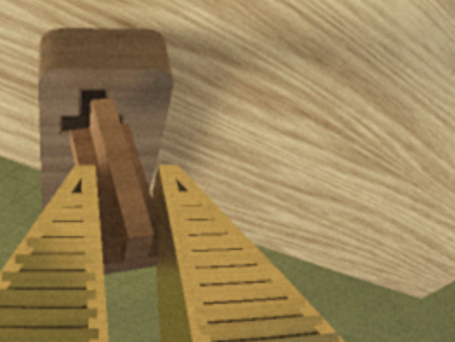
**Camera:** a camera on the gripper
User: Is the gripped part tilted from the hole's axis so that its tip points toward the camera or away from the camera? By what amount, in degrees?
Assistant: 0°
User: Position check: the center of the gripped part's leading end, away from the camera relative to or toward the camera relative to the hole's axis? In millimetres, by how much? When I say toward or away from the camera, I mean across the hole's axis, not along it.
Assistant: Toward, 6.9 mm
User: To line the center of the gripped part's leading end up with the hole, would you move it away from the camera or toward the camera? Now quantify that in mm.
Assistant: Away, 6.9 mm
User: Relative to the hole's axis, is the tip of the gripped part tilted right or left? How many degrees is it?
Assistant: Left, 9°
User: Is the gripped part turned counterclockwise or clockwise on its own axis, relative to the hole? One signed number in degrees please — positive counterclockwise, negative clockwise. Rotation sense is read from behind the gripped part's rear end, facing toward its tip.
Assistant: 0
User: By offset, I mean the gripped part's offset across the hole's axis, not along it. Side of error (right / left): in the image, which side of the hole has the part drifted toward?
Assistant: Right
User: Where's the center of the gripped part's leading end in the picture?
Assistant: (100, 120)
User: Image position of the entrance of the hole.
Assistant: (94, 113)
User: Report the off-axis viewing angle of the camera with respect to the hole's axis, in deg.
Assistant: 49°
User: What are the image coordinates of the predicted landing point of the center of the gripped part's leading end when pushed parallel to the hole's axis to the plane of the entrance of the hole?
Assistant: (98, 93)
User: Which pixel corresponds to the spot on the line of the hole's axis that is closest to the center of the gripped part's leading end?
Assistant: (96, 139)
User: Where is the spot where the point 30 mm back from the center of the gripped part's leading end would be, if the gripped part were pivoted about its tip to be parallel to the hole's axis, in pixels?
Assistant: (107, 235)
